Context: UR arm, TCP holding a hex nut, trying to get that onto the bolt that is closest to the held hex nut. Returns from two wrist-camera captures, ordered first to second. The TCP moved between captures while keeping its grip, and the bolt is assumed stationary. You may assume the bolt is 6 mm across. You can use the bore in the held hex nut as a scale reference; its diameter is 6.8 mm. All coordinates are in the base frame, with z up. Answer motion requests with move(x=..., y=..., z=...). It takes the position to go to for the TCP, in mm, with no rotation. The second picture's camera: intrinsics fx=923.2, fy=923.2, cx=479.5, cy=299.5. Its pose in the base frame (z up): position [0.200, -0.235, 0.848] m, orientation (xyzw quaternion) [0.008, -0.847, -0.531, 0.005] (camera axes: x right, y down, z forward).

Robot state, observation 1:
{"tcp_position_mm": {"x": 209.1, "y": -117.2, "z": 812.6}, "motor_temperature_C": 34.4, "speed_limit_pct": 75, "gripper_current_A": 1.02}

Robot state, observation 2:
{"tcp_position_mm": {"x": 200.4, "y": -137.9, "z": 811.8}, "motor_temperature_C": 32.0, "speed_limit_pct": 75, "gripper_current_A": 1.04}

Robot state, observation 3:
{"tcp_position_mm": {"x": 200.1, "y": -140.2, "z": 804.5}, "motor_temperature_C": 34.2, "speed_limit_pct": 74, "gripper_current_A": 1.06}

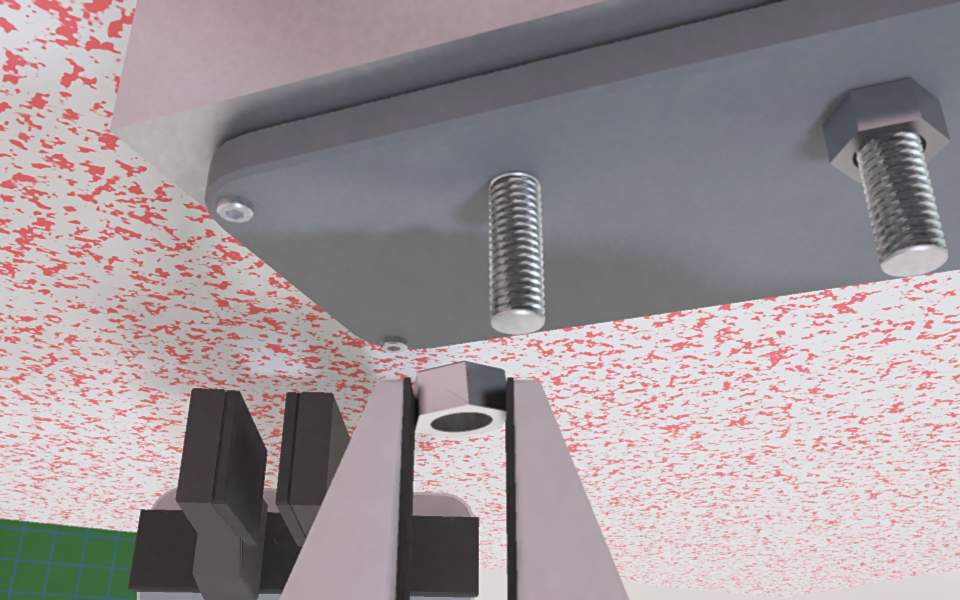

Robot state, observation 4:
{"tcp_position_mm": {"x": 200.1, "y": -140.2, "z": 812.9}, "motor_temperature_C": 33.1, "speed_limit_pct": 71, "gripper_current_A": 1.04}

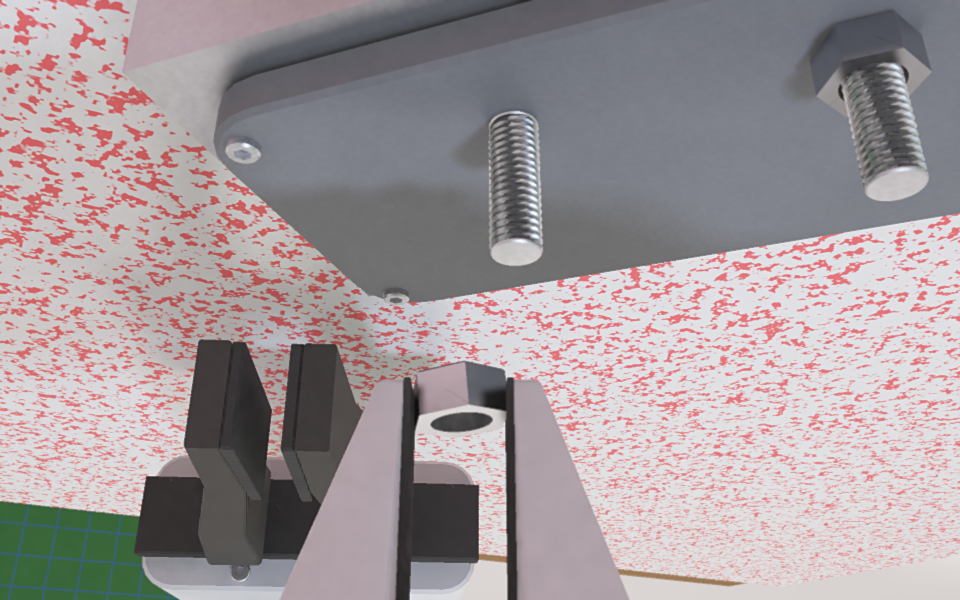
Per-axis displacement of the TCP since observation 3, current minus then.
{"x": 0.0, "y": 0.0, "z": 8.4}
